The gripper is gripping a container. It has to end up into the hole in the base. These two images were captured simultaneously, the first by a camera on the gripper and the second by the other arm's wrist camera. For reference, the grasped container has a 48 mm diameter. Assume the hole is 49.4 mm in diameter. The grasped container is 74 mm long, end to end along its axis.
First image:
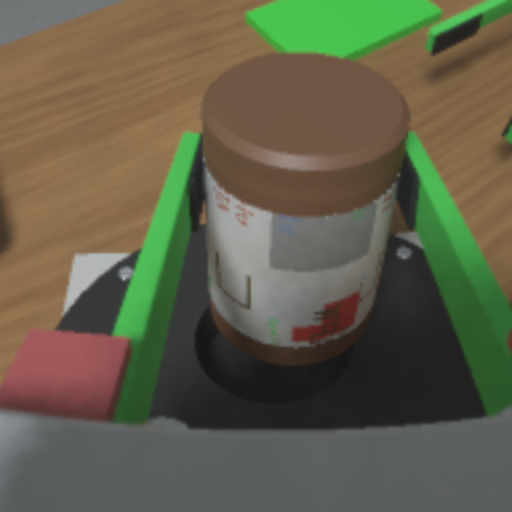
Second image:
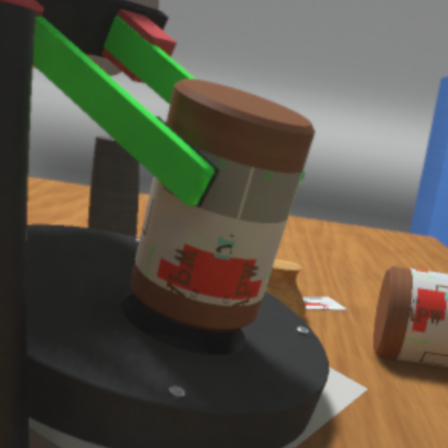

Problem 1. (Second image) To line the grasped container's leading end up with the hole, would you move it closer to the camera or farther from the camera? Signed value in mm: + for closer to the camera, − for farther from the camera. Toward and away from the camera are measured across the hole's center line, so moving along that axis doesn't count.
-6
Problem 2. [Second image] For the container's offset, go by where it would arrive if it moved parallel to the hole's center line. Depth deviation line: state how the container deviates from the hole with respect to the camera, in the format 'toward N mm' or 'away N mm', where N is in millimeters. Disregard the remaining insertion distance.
toward 6 mm
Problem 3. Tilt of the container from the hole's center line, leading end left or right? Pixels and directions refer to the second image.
right
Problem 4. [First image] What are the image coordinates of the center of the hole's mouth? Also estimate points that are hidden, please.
x=274, y=336
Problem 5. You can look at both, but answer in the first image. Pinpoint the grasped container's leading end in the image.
x=290, y=303
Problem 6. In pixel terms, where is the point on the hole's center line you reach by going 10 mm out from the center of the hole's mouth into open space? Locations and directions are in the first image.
x=274, y=317
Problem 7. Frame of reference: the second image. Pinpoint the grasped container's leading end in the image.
x=193, y=301
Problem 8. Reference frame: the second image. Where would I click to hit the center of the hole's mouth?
x=185, y=321
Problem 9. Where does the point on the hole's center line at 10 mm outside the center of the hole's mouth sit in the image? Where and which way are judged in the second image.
x=192, y=298
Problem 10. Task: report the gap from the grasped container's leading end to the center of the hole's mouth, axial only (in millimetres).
12
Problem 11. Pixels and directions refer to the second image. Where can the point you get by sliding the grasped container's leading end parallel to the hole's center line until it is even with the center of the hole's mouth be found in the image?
x=185, y=328
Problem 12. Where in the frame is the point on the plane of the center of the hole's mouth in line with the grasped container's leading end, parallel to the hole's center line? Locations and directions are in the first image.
x=290, y=326
